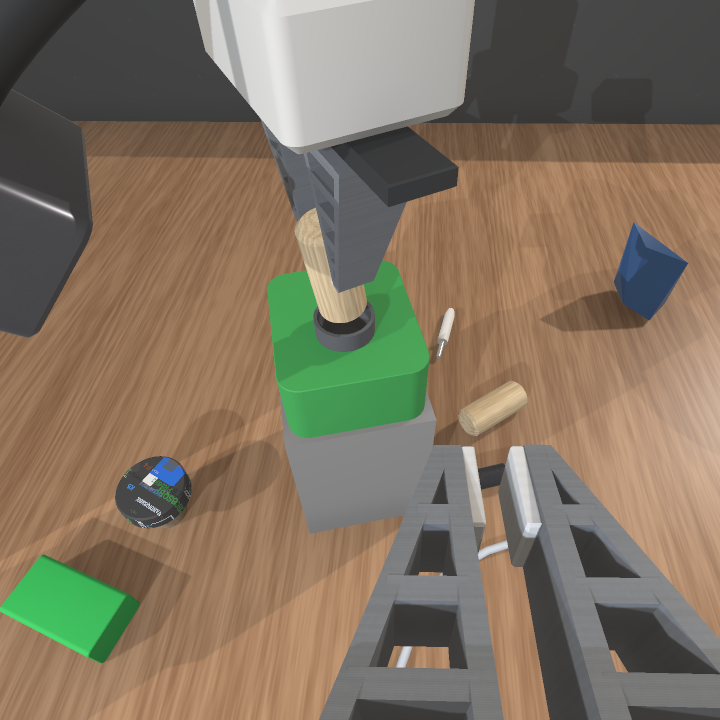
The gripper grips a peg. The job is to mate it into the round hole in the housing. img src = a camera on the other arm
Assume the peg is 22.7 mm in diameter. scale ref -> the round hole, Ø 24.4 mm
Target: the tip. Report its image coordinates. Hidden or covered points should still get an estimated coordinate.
[343, 306]

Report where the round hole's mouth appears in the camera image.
[343, 314]

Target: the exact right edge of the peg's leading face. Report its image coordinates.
[362, 303]

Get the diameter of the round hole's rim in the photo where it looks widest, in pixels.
51 px

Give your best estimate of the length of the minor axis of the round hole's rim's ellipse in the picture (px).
35 px

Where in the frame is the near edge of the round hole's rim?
[345, 333]

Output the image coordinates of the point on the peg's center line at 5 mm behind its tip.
[341, 299]

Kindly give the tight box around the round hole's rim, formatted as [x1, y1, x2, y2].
[318, 297, 369, 333]

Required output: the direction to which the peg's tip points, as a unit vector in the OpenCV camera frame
[0.13, 0.55, 0.83]

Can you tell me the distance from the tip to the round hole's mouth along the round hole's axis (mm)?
5.4 mm

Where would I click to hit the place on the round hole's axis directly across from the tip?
[343, 306]

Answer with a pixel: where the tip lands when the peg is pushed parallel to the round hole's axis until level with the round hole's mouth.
[344, 314]

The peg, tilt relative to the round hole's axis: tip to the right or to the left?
right

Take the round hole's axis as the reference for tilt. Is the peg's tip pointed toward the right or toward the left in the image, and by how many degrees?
Toward the right, 6°

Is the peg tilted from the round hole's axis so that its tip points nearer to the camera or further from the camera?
further

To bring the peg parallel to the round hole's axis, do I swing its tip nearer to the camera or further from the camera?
nearer
